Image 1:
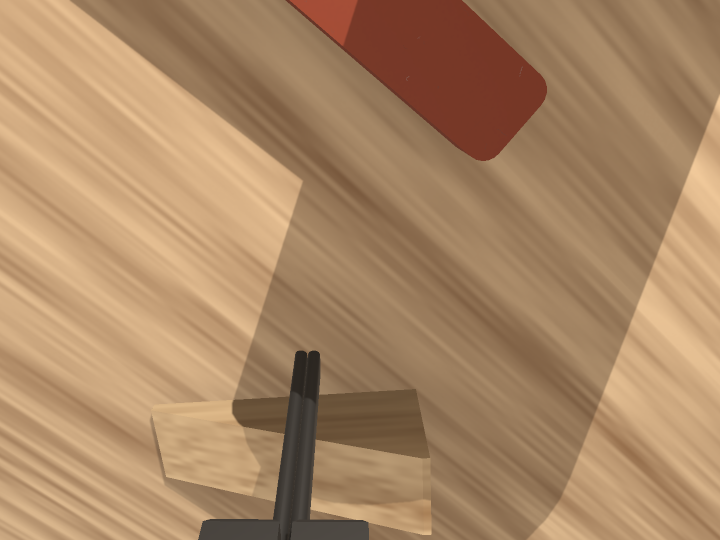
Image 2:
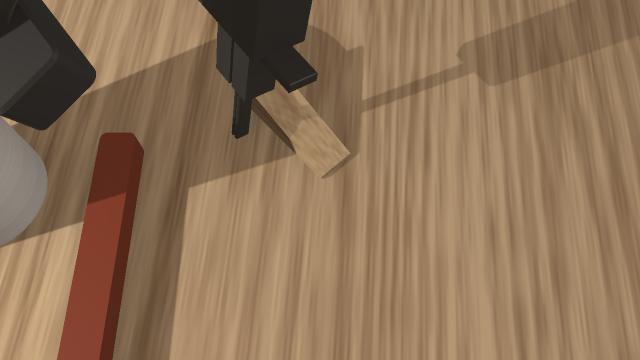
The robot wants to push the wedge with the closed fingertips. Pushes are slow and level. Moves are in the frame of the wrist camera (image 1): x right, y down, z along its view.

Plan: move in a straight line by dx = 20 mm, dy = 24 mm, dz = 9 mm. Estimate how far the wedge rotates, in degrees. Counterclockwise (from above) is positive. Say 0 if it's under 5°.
-17

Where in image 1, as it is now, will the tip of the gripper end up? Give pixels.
(383, 443)

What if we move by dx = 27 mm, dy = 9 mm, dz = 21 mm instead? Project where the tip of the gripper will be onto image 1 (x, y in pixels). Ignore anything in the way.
(406, 382)

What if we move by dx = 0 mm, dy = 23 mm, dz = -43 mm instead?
(284, 538)

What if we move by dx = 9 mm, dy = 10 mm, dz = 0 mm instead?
(344, 399)

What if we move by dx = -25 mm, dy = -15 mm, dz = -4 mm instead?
(206, 306)

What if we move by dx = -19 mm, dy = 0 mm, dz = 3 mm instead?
(238, 360)
